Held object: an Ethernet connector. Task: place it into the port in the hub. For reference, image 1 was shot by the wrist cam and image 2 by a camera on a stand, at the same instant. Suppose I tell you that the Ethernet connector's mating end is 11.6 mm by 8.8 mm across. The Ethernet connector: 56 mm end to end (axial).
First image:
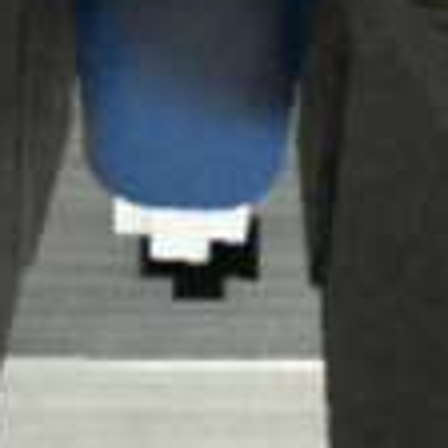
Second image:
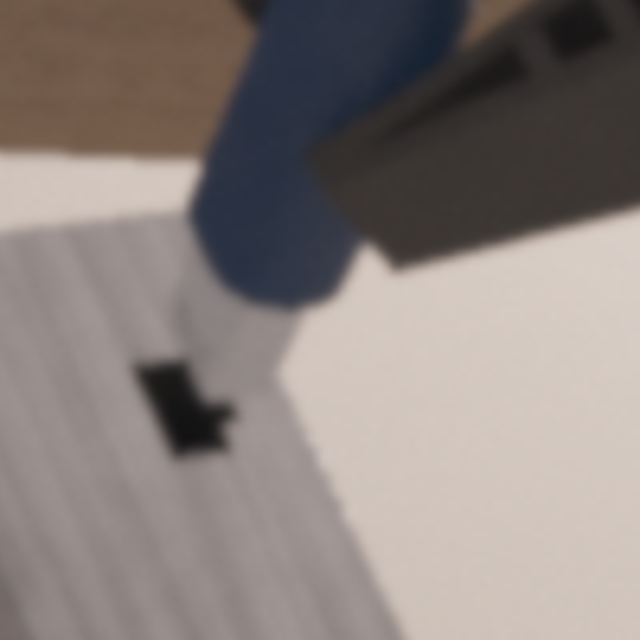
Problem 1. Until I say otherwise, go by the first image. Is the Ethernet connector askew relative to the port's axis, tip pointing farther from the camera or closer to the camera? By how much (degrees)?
farther, 1.7°

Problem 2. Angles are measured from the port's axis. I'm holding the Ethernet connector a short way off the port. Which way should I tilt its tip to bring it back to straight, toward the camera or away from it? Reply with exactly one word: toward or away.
toward

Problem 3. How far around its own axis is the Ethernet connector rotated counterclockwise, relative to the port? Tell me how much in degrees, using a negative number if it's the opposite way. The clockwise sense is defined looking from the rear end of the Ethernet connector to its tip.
-2.6

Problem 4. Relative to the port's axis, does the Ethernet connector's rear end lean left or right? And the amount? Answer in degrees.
right, 2.2°

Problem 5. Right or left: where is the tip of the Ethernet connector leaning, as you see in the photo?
left
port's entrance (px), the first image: [199, 247]
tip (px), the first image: [182, 203]
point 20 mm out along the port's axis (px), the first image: [196, 160]
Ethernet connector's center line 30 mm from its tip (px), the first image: [189, 53]
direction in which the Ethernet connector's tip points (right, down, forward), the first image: [-0.08, 0.42, 0.90]
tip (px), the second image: [215, 353]
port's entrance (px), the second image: [181, 407]
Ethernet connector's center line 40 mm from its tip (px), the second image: [351, 53]
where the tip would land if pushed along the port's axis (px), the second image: [185, 419]
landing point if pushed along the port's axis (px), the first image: [184, 245]

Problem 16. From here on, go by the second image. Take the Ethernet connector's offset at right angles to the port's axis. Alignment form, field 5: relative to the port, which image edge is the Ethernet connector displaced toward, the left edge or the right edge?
Right edge

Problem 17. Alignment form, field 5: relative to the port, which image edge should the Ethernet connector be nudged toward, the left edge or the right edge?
Left edge

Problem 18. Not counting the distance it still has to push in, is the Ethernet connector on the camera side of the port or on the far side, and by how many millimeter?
On the camera side, 1.2 mm.

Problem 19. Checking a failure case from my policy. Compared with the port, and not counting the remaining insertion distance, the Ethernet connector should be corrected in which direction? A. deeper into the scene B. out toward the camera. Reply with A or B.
A
